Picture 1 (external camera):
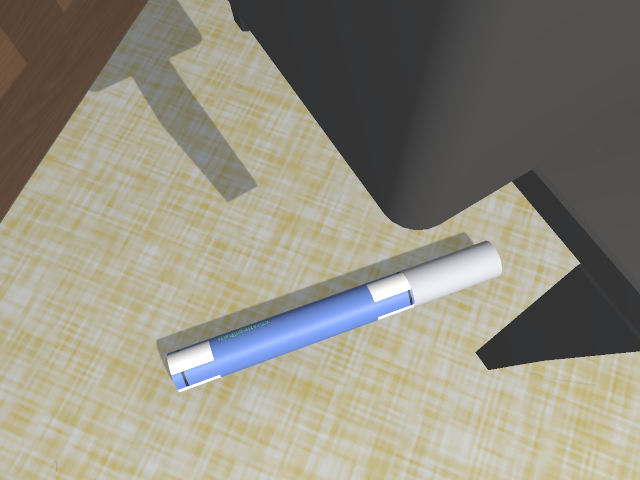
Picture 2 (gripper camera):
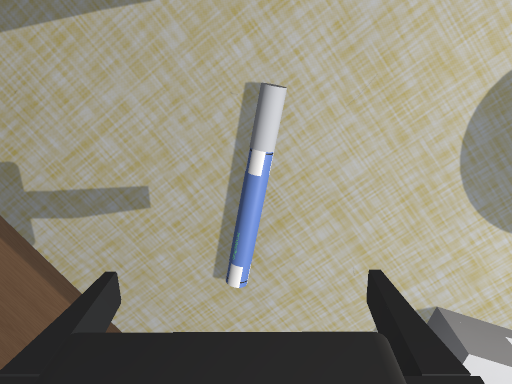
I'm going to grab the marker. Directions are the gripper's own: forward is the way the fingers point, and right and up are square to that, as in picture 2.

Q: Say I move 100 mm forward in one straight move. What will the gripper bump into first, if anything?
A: Nothing

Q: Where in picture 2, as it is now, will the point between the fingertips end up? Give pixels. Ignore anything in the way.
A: (251, 196)

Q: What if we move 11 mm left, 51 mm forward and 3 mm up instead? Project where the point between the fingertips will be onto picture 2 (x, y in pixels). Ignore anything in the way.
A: (225, 224)

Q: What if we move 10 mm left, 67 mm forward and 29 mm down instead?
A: (232, 265)

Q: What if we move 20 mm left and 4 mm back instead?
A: (187, 291)

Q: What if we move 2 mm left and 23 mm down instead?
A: (239, 334)

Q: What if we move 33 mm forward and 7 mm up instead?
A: (245, 232)

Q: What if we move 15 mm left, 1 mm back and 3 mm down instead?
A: (203, 294)

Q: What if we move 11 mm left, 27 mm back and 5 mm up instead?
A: (201, 319)
